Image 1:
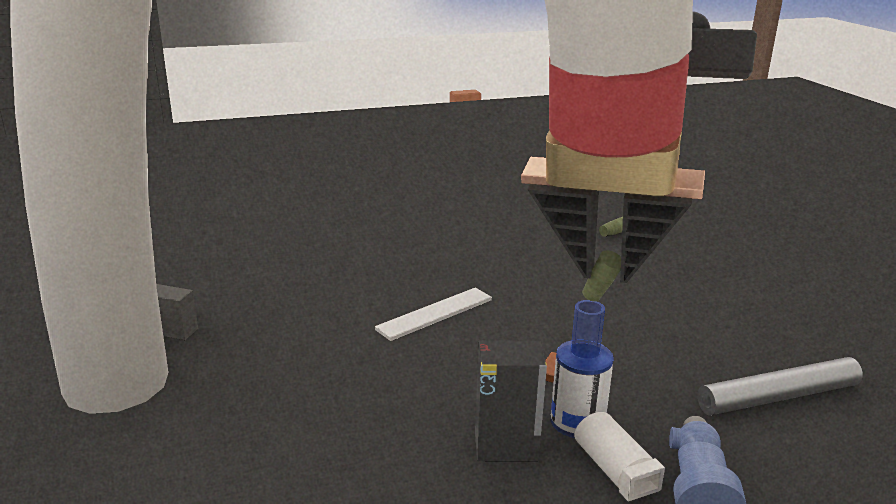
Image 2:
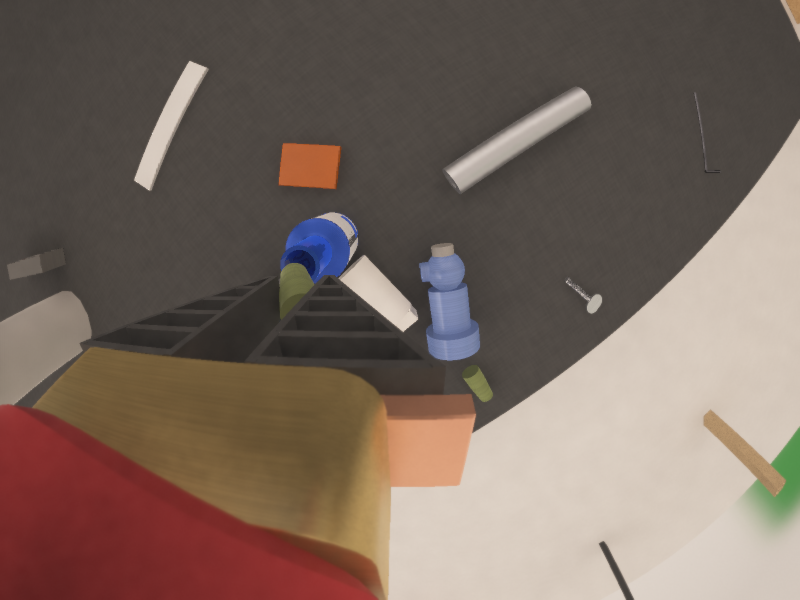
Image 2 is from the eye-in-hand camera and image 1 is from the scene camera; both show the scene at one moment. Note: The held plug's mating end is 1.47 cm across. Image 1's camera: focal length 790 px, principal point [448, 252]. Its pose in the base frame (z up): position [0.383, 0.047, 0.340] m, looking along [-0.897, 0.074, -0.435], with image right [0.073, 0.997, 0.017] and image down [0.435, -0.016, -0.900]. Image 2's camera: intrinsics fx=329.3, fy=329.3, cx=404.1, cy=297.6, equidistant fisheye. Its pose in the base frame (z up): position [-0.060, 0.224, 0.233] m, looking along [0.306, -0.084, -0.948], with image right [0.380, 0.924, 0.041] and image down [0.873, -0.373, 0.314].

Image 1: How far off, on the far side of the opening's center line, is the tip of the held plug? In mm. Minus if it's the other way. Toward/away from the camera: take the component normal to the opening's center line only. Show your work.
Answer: Image 1: tip at [591, 294], opening at [590, 307]
Image 2: tip at [294, 275], opening at [299, 265]
Let g be the gap along the axis, d the offset away from image 1's camera, and s the offset to the right in image 1
s ≈ -0.1 mm
In image 1 it looks 8.0 mm out along the axis: 0.87 g + 0.49 d = 8.0
In image 2 it looks 1.7 mm across the axis (down is positive): -0.86 d + 0.52 s = 1.7
Solving: g = 10.3 mm, d = -2.0 mm
Answer: -2.0
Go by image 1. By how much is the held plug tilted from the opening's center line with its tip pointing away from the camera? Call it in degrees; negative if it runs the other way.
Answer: 14
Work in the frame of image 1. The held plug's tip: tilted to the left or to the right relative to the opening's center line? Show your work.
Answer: Tip at [591, 294]
30 mm back along its center line: [610, 261]
If it were straight, that would be at [596, 251]
The difference has a component of 15.8 px to the right
At about 1.67 px/mm, that's 15.8 / 1.67 = 9.5 mm
Its tail end leans asin(9.5 / 30) = 18° that way, so its tip points to the left
Answer: Left
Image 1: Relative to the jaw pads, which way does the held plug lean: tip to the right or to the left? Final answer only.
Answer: Left
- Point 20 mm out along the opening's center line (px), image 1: [593, 279]
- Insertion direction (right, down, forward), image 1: [-0.02, 0.90, 0.44]
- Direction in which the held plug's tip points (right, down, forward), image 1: [-0.28, 0.70, 0.66]
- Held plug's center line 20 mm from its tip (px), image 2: [298, 297]
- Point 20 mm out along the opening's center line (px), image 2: [286, 277]
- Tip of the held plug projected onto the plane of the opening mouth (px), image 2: [300, 270]
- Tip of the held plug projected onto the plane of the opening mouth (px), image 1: [589, 308]
